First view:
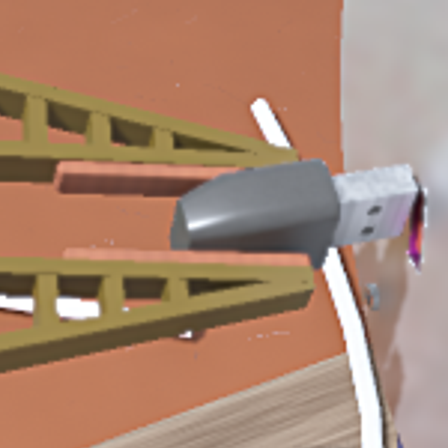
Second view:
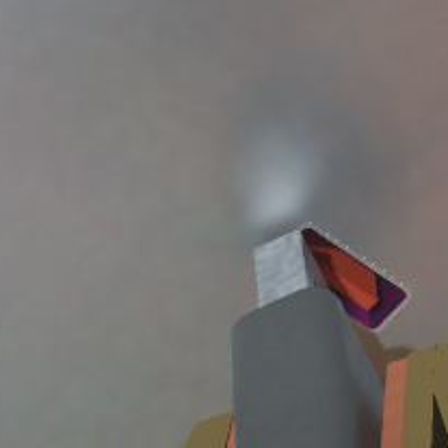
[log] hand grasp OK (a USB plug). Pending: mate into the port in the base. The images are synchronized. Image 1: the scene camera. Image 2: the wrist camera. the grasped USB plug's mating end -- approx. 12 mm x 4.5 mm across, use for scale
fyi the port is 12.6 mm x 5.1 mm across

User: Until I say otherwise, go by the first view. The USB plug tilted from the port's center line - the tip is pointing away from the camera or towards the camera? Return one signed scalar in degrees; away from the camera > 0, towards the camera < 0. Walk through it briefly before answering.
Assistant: If it were straight, the USB plug would be seen about 73° from end-on
It's seen about 70° from end-on
Its rear end leans 73 - 70 = 3° towards the camera, so its tip points away from the camera
Answer: 3

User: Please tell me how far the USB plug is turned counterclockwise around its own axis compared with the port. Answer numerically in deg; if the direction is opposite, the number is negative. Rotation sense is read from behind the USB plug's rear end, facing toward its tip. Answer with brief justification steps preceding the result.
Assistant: Across its tip, its midline runs from (399, 186) to (409, 213)
Matched to the port, that would run from (398, 192) to (410, 208)
So it's rolled about 27° clockwise
Answer: -27

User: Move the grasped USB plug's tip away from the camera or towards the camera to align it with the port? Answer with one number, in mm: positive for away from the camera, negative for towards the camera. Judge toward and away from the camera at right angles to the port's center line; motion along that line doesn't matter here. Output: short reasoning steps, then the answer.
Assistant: The first view: tip at (404, 200), port at (417, 225)
The second view: tip at (301, 288), port at (341, 279)
Let g be the gap along the axis, d the offset away from the first view's camera, and s the offset downward in the first view
s ≈ -3.7 mm
In the first view it looks 1.3 mm out along the axis: 0.95 g + 0.3 d = 1.3
In the second view it looks 0.4 mm out along the axis: 0.6 g + 0.78 d + 0.16 s = 0.4
Solving: g = 1.3 mm, d = 0.3 mm
Answer: -0.3
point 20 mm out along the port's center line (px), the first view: (276, 240)
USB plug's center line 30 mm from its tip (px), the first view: (195, 235)
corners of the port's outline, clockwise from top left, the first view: (414, 177), (426, 195), (419, 273), (408, 254)
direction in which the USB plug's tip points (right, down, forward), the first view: [0.91, -0.17, 0.37]
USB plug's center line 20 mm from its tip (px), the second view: (323, 443)
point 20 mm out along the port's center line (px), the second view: (352, 438)
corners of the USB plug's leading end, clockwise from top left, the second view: (252, 248), (298, 227), (349, 326), (304, 347)
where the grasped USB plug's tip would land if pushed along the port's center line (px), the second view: (301, 279)
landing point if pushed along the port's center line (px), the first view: (413, 199)

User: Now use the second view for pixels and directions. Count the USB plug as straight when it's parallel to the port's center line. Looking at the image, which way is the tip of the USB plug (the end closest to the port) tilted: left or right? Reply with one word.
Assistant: left

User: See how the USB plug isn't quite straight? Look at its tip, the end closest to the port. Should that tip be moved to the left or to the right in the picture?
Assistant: Right
